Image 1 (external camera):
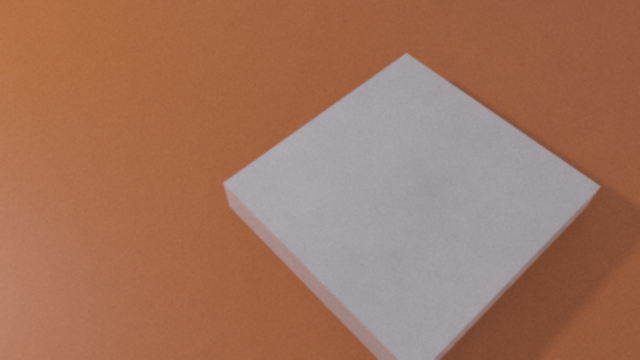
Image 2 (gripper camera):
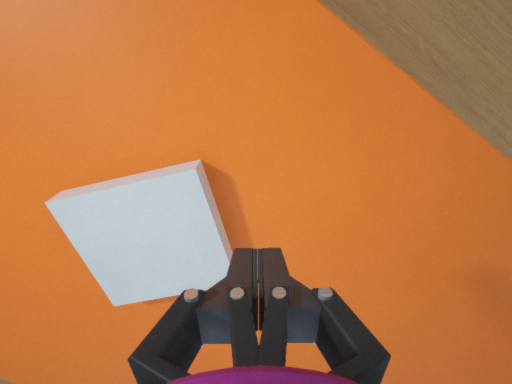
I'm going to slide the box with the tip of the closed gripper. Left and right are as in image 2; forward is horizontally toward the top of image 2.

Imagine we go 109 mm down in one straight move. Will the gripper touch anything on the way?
No
